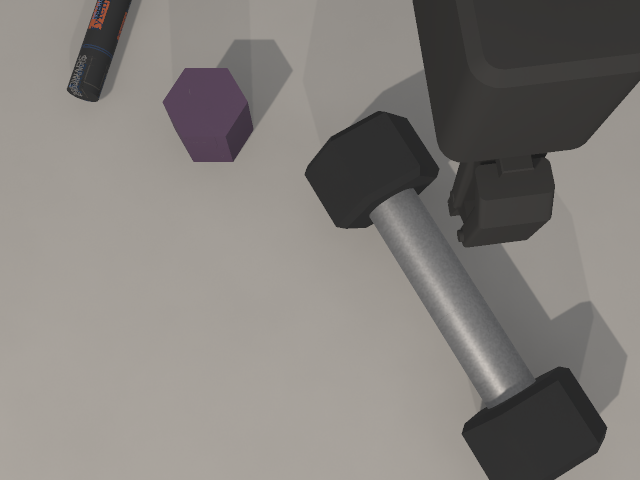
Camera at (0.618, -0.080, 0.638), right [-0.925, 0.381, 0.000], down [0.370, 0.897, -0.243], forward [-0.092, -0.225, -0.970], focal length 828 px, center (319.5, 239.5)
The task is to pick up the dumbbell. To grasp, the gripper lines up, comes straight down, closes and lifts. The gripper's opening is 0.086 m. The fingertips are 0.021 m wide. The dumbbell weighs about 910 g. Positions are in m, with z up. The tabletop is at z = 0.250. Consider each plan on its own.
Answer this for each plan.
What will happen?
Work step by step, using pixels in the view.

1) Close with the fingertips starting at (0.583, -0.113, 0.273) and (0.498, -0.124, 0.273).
Open fingertips: (364, 346) and (528, 252)
Their height above the table: 0.023 m
Way in: clear.
The fingers overlap it by 0.013 m from their tips.
Width at the pads: 0.024 m
Once gripped, the pads press on it head-on.
Weight: about 910 g
Center of mass: (450, 296), 0.000 m horizontally from the middle of where it's gripped
The pads can hold that.
Answer: It's held firmly, and lifts cleanly.

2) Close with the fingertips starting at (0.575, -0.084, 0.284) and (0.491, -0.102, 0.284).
Open fingertips: (410, 400) and (569, 285)
Their height above the table: 0.034 m
Way in: clear.
The fingers overlap it by 0.002 m from their tips.
They meet a corner or a slope.
That's too steep for friction to hold.
Answer: It slips out of the fingers as they lift.

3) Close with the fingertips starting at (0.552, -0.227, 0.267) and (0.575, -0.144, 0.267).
Open fingertips: (329, 104) and (354, 278)
Their height above the table: 0.017 m
Way in: clear.
The fingers overlap it by 0.031 m from their tips.
Width at the pads: 0.042 m
Once gripped, the pads press on it about 10° from head-on.
Weight: about 910 g
Center of mass: (450, 296), 0.072 m horizontally from the middle of where it's gripped
That's more twist than the pads can resist.
Answer: It swings in the fingers, since they grip too far from its center of mass.

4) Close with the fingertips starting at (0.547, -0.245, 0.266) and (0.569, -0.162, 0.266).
Open fingertips: (325, 68) and (349, 237)
Their height above the table: 0.016 m
Way in: clear.
The fingers overlap it by 0.032 m from their tips.
Width at the pads: 0.039 m
Once gripped, the pads press on it about 10° from head-on.
Weight: about 910 g
Center of mass: (450, 296), 0.072 m horizontally from the middle of where it's gripped
That's more twist than the pads can resist.
Answer: It swings in the fingers, since they grip too far from its center of mass.

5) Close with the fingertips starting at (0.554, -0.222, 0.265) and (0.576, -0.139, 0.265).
Open fingertips: (330, 114) and (355, 289)
Their height above the table: 0.015 m
Way in: clear.
The fingers overlap it by 0.033 m from their tips.
Width at the pads: 0.042 m
Once gripped, the pads press on it about 10° from head-on.
Weight: about 910 g
Center of mass: (450, 296), 0.072 m horizontally from the middle of where it's gripped
That's more twist than the pads can resist.
Answer: It swings in the fingers, since they grip too far from its center of mass.

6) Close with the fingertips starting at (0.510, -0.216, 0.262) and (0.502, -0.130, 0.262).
Open fingertips: (418, 97) and (509, 248)
Their height above the table: 0.012 m
Way in: clear.
Between the pads: nothing. They close 0.003 m to the side of it.
Answer: The fingers miss it, and close on air.

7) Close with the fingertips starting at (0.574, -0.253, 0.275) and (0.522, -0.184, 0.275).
Open fingertips: (267, 66) and (425, 152)
Their height above the table: 0.025 m
Way in: a finger hits the dumbbell at (419, 158).
Answer: A finger hits the dumbbell on the way in.

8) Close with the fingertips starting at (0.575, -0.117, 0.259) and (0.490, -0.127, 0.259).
Open fingertips: (375, 335) and (533, 246)
Their height above the table: 0.009 m
Way in: clear.
The fingers overlap it by 0.027 m from their tips.
Width at the pads: 0.023 m
Once gripped, the pads press on it head-on.
Weight: about 910 g
Center of mass: (450, 296), 0.002 m horizontally from the middle of where it's gripped
The pads can hold that.
Answer: It's held firmly, and lifts cleanly.
